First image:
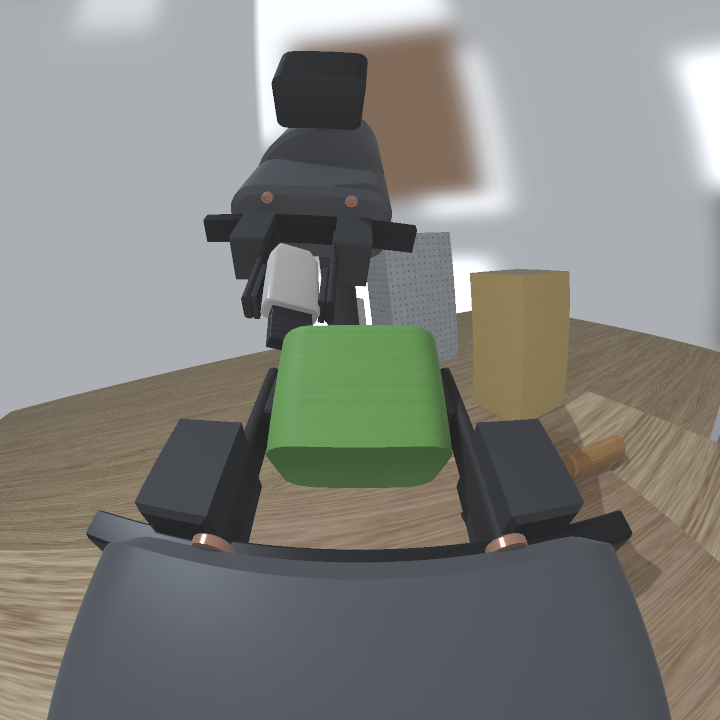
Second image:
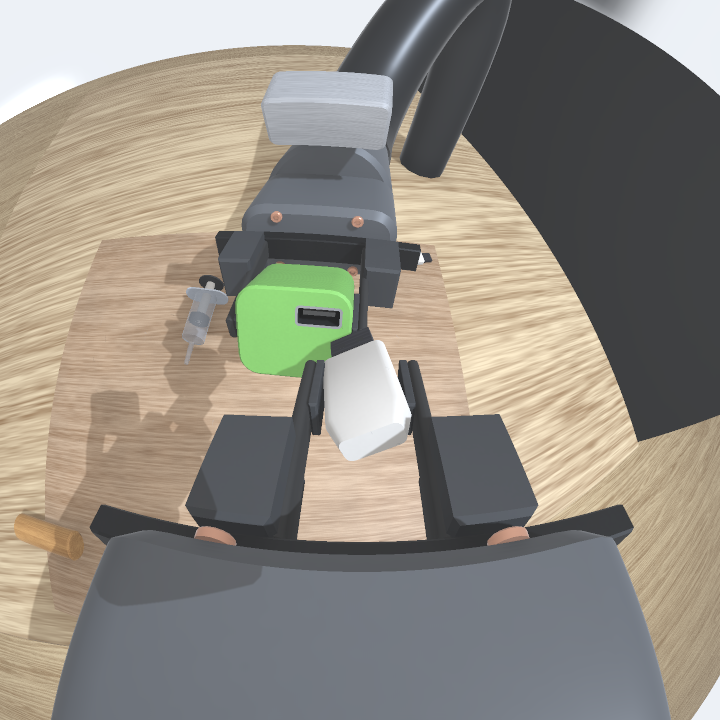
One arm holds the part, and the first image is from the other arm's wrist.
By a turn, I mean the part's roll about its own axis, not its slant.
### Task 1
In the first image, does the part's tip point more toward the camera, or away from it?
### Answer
Toward

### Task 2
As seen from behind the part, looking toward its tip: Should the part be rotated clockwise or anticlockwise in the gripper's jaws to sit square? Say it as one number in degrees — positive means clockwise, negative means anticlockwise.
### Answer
21

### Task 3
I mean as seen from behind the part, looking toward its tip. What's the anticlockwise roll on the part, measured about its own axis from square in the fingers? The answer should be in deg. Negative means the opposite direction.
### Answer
21
